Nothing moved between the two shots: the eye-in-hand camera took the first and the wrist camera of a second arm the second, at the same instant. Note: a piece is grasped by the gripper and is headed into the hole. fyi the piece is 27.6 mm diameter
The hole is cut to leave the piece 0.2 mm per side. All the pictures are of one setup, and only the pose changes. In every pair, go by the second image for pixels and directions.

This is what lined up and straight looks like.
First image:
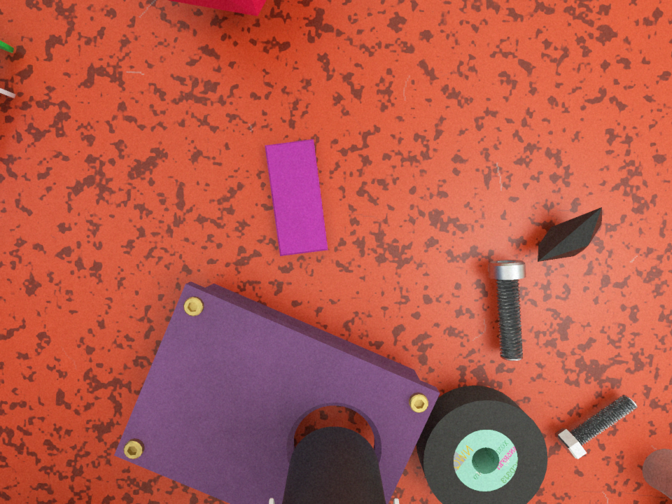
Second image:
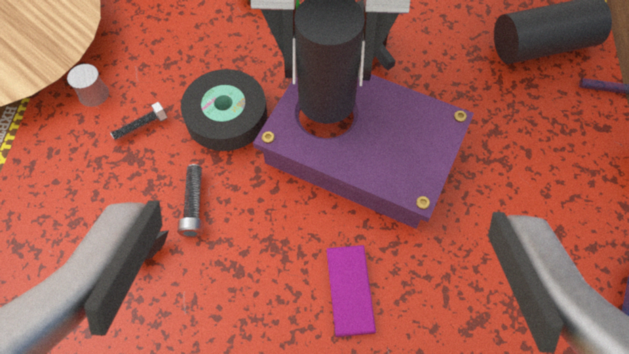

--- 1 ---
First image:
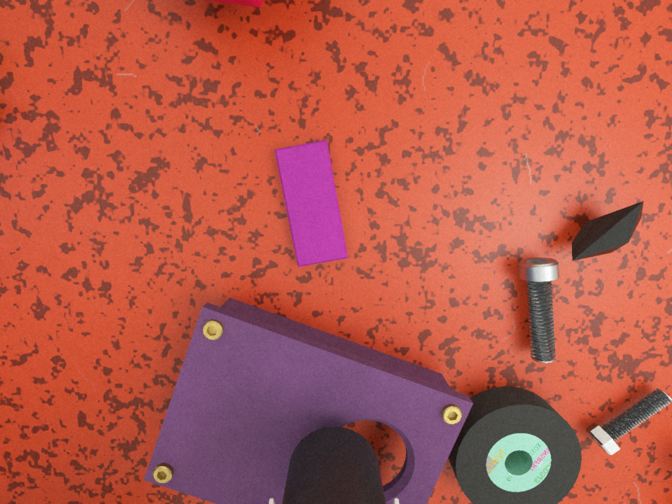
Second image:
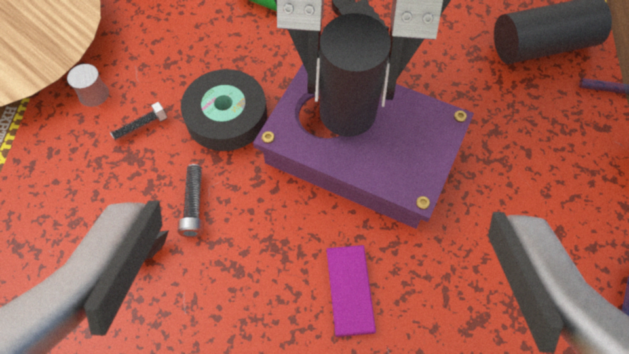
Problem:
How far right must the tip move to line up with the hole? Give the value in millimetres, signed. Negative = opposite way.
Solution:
-10.6
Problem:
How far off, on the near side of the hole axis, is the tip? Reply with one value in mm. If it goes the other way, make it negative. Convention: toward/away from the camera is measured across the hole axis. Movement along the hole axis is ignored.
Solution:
4.1
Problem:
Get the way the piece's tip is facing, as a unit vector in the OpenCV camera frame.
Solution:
[0.00, 0.39, 0.92]

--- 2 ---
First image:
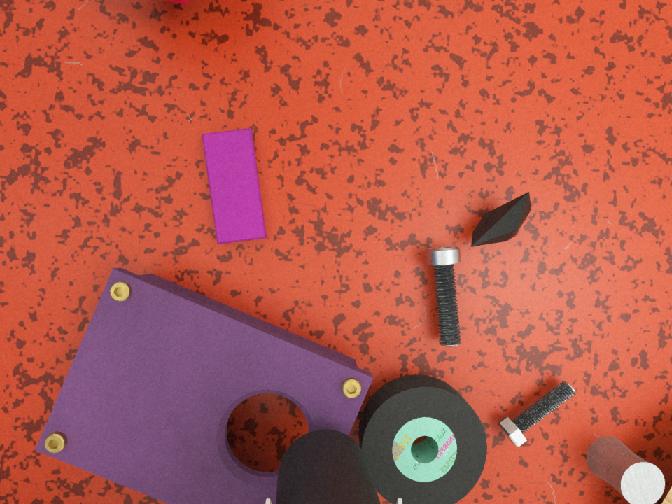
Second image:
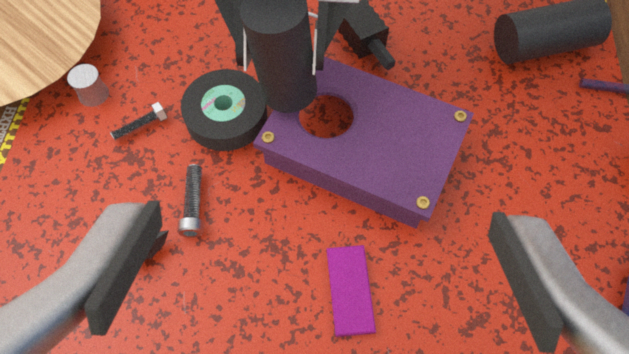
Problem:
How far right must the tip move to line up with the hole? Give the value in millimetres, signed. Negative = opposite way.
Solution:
18.1
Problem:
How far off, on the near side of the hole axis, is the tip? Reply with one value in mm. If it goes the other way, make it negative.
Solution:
-8.1
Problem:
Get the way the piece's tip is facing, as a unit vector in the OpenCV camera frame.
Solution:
[0.08, 0.46, 0.88]

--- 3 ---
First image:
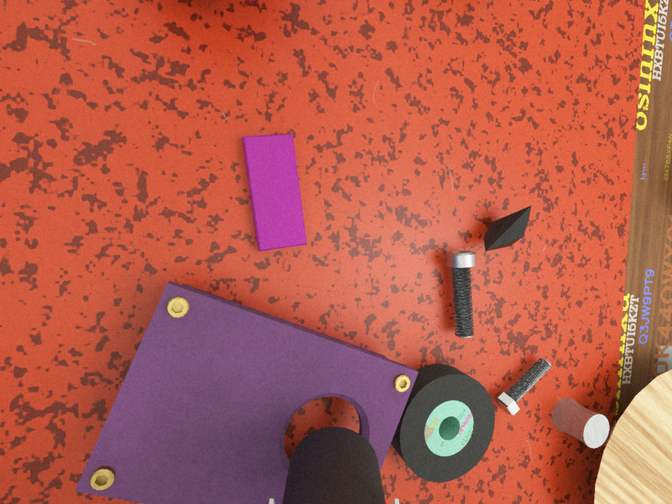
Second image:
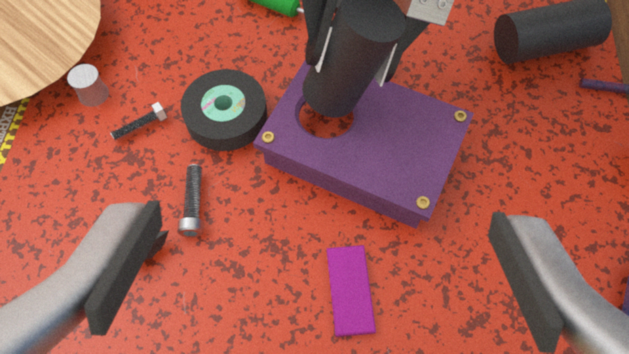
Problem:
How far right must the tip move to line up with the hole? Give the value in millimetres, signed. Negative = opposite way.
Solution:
-1.2
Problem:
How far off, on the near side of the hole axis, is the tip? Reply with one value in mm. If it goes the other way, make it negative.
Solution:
-2.3
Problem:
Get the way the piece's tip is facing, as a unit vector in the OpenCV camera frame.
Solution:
[-0.29, 0.44, 0.85]

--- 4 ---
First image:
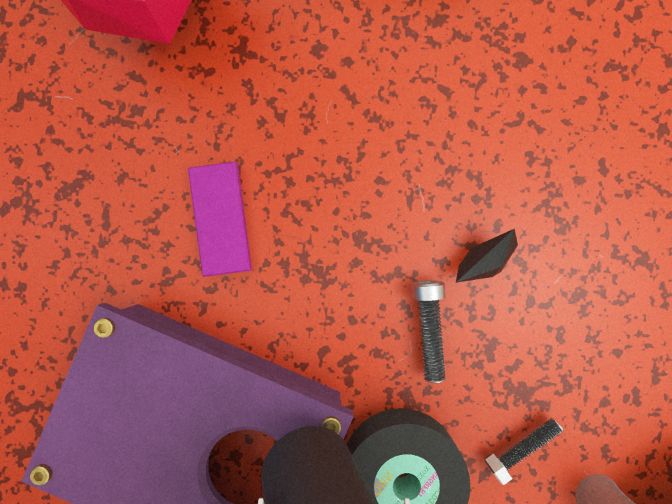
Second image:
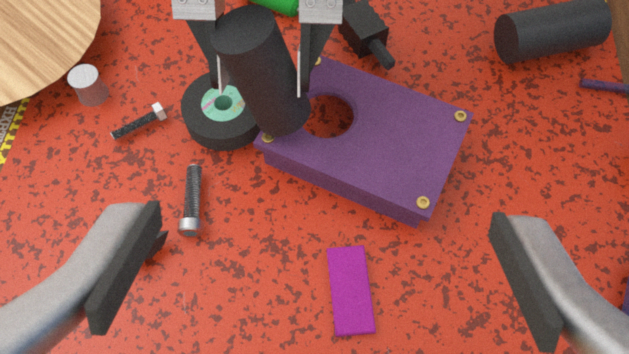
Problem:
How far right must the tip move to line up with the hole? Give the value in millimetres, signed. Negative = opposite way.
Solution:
21.0
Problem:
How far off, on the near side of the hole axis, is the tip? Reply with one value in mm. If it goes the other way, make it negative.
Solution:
5.7
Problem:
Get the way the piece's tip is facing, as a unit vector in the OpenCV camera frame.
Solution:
[0.26, 0.52, 0.82]

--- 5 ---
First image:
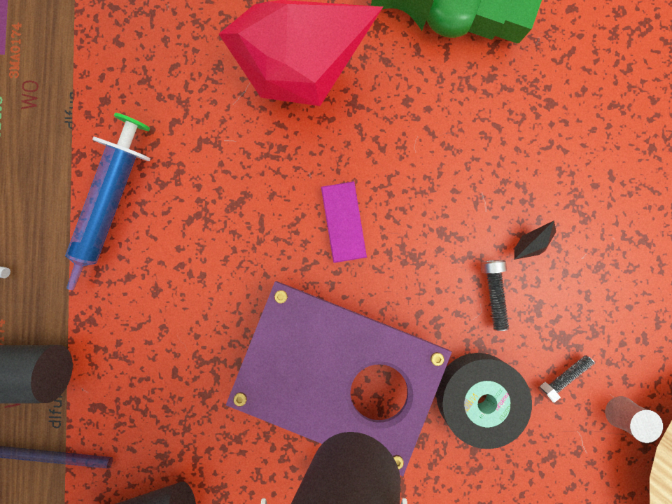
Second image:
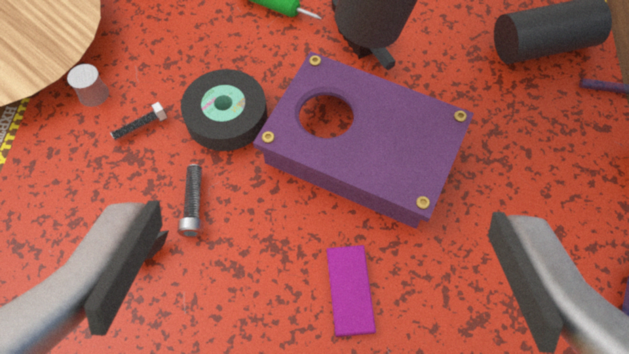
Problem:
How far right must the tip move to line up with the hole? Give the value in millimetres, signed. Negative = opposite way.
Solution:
-15.3
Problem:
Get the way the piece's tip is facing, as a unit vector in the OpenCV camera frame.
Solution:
[-0.20, 0.43, 0.88]
